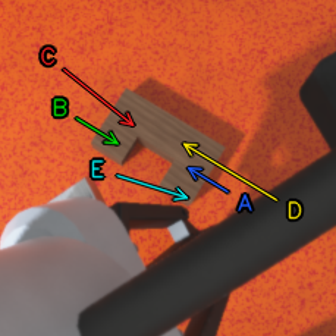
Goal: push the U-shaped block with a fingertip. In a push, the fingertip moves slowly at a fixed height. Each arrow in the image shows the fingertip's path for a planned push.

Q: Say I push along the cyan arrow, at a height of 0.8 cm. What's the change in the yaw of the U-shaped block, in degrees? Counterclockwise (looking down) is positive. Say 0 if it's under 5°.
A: 24
